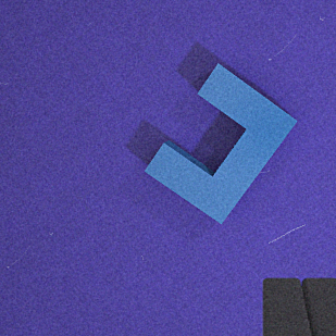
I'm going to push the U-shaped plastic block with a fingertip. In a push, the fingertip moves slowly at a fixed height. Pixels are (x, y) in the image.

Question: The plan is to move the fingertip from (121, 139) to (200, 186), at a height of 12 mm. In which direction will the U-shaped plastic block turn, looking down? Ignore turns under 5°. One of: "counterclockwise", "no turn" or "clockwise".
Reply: counterclockwise

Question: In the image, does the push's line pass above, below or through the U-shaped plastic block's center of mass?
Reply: Below it

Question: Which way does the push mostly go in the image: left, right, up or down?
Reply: right
